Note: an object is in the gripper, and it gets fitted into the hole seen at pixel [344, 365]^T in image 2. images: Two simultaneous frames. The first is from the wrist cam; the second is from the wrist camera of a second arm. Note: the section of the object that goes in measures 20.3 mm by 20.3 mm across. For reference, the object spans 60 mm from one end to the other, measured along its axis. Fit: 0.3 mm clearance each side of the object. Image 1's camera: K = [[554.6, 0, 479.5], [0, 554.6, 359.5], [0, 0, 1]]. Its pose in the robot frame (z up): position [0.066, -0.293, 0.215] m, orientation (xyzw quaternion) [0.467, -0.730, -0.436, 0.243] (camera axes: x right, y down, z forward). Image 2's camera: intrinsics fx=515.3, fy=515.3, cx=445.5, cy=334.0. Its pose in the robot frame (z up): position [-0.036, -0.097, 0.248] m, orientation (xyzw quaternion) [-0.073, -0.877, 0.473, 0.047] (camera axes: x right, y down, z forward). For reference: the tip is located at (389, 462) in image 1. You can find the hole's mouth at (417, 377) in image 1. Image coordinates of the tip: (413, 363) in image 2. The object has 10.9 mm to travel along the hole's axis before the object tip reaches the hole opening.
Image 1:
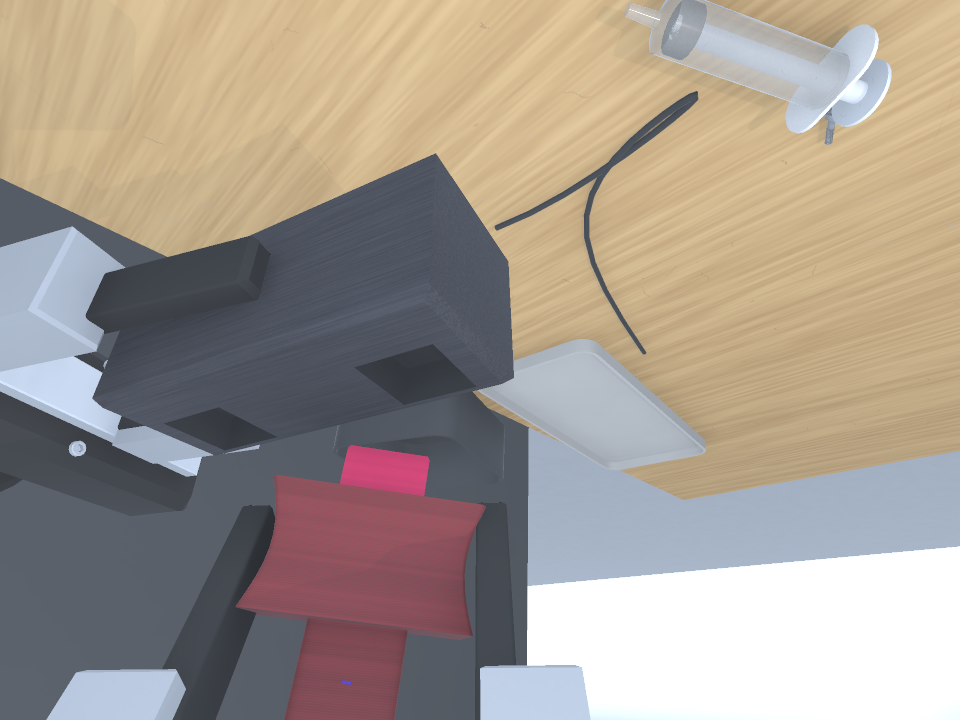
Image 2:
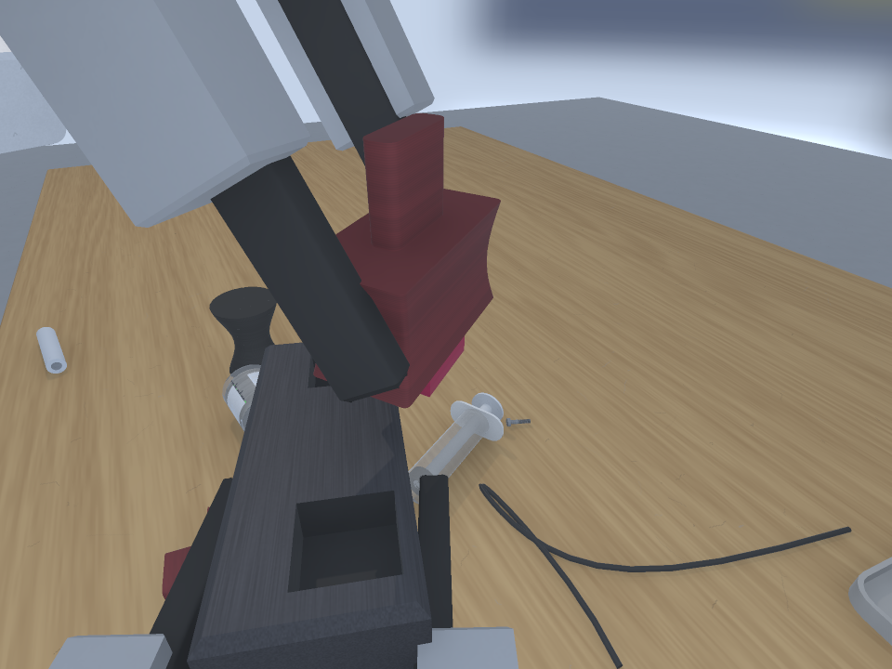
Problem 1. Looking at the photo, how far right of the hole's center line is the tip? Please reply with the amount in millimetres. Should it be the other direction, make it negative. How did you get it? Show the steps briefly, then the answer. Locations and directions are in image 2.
Tip at (413, 363), hole at (344, 365)
Gap along the axis ≈ 10.9 mm
Pushed straight in, it lands at (415, 396)
Its miss has a component of 67.6 px right
Scale that way ≈ 3.48 px/mm
Offset = 67.6 / 3.48 = 19.4 mm
Answer: 19.4
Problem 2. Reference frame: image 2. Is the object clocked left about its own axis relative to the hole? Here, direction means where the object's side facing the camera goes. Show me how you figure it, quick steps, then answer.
Across its tip, its midline runs from (382, 353) to (446, 374)
Matched to the hole, that would run from (377, 367) to (449, 360)
So it's rolled about 36° left
Answer: yes
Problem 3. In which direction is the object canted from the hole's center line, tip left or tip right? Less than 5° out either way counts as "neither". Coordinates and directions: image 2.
neither
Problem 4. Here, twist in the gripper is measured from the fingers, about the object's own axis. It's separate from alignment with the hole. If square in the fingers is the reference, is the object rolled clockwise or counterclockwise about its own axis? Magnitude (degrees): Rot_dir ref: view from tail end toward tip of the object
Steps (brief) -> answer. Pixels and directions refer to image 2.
Across its tip, its midline runs from (382, 353) to (446, 374)
Square in the fingers, that would run from (380, 357) to (448, 370)
So it's rolled about 10° clockwise
Answer: 10° clockwise
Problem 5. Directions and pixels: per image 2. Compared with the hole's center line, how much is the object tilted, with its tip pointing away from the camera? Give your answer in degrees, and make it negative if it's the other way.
7
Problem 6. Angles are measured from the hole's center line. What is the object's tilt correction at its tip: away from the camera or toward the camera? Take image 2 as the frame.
The tip needs 7° toward the camera.
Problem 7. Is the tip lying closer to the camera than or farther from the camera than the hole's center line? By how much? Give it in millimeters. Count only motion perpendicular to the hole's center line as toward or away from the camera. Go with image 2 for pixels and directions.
19.7 mm closer
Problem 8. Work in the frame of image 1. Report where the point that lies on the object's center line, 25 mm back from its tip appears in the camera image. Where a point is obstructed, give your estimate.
(370, 561)
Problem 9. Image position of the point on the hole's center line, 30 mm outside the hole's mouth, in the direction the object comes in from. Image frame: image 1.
(409, 502)
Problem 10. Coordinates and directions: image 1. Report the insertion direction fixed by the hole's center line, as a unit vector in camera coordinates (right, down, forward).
[-0.01, -0.85, 0.53]
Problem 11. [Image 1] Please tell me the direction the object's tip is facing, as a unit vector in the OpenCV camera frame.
[0.10, -0.87, 0.49]
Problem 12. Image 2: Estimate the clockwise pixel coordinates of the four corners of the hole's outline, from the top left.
(311, 350), (376, 344), (381, 380), (307, 388)
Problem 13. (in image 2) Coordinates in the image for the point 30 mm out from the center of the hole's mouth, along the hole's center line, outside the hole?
(333, 273)
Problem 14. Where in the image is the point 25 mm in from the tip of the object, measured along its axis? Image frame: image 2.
(411, 282)
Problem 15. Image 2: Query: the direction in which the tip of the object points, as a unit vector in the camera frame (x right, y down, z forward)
[-0.01, 0.81, 0.59]
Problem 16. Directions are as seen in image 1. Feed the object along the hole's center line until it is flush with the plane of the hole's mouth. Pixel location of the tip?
(392, 425)
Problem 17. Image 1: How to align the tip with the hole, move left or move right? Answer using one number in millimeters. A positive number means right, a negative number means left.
5.4
